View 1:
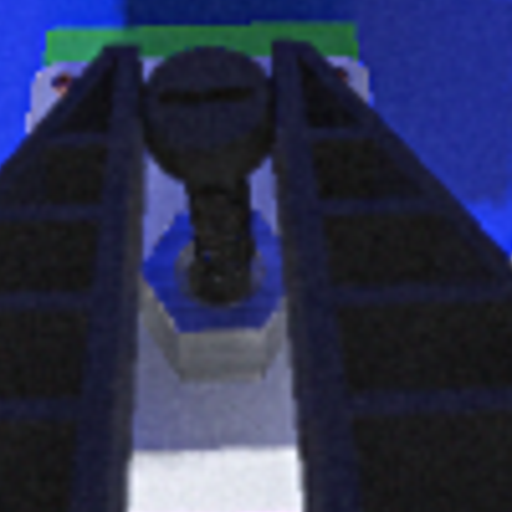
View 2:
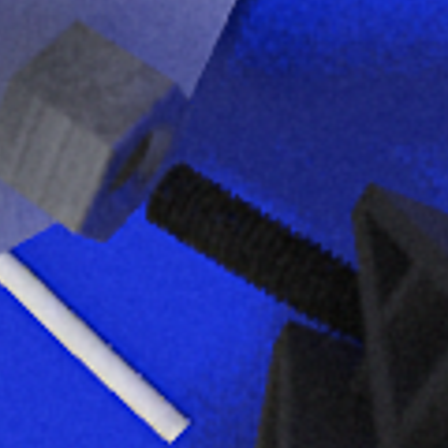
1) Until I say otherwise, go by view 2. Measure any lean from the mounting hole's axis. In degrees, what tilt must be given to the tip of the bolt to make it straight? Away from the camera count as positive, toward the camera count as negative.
-3°
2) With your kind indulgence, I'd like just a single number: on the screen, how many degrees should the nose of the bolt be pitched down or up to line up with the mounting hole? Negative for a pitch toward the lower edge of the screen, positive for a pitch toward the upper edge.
+2°
